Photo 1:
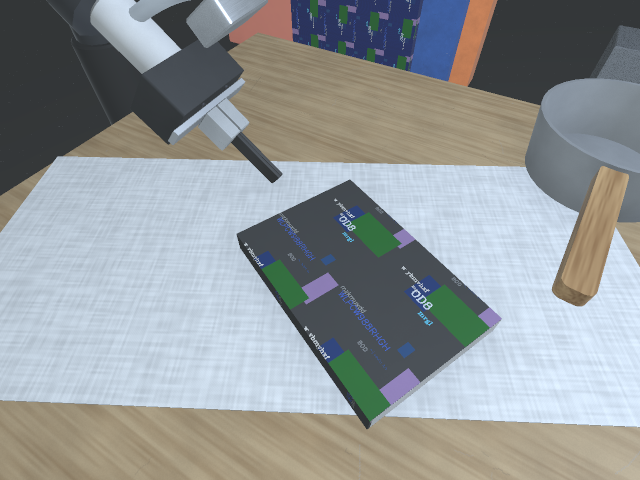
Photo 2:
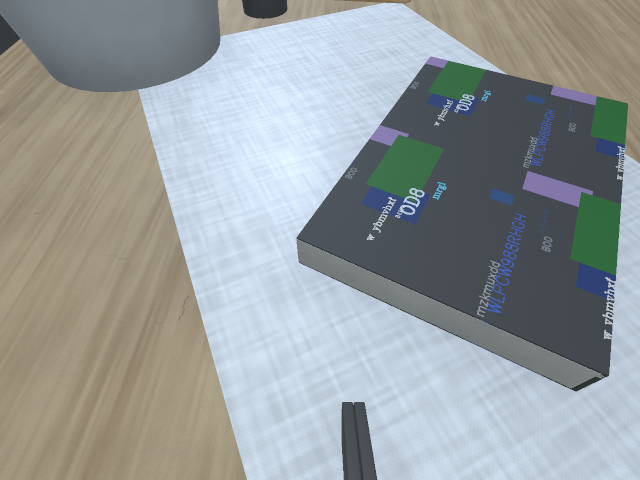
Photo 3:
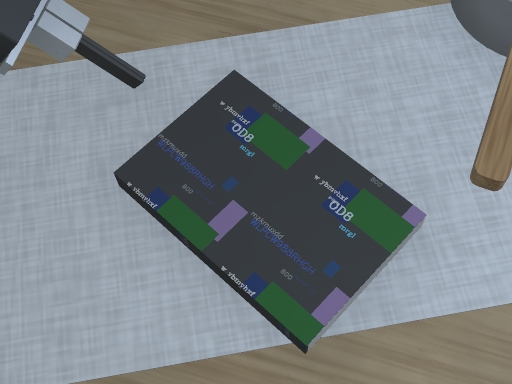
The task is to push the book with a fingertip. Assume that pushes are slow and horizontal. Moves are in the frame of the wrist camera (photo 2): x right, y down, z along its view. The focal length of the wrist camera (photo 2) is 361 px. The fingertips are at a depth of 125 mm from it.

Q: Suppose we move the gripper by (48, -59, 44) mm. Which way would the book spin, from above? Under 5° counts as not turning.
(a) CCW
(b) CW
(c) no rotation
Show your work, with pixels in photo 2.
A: The push goes from (352, 419) to (446, 246).
In photo 2, it goes mostly up.
The center of mass is at (481, 174).
The push's line passes through the center of mass.
Pushing up, through the center of mass, slides it with almost no turn.
Answer: c

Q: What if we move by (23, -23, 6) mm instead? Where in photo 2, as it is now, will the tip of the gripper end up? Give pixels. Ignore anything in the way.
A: (414, 348)

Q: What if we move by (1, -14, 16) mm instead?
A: (352, 364)

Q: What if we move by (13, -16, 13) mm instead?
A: (384, 360)
